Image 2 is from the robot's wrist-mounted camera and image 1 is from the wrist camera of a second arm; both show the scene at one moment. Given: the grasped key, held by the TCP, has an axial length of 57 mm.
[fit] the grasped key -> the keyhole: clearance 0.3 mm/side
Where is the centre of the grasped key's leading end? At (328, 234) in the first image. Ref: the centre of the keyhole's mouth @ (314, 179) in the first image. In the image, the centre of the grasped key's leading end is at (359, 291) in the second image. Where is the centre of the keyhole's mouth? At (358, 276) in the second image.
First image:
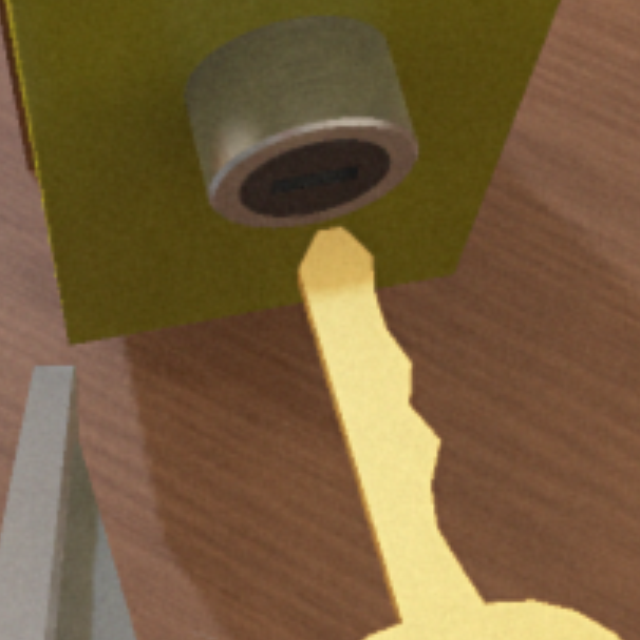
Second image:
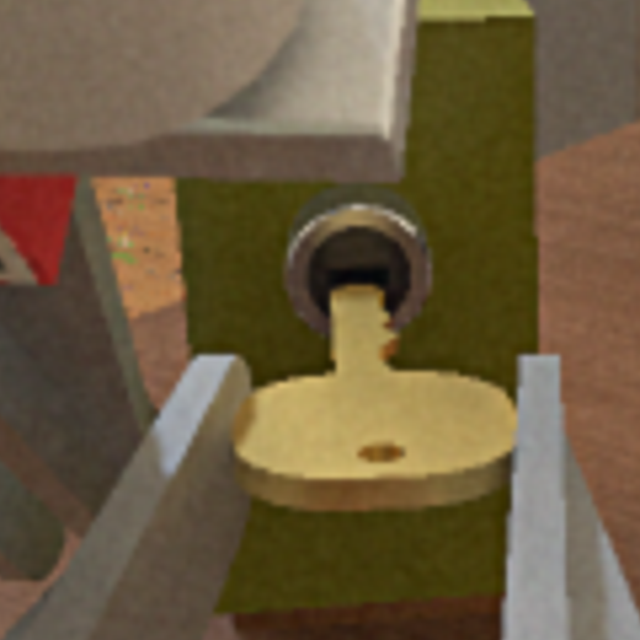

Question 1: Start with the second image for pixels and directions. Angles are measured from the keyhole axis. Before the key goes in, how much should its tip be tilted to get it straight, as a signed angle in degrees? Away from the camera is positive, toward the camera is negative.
-3°

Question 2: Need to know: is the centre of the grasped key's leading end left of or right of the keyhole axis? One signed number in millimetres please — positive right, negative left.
-0.1

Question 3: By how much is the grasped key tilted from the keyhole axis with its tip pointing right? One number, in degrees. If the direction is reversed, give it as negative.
-1
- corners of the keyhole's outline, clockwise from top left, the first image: (272, 180), (359, 164), (356, 178), (270, 193)
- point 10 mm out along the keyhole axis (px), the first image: (344, 289)
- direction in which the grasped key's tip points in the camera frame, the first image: [-0.21, -0.86, 0.46]
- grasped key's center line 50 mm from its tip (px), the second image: (380, 460)
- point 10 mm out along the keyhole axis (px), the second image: (360, 306)
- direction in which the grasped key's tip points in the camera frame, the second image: [-0.16, -0.27, 0.95]
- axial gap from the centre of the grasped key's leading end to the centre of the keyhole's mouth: 5.1 mm
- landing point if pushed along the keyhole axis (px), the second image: (358, 277)
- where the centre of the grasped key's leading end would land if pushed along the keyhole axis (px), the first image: (313, 179)
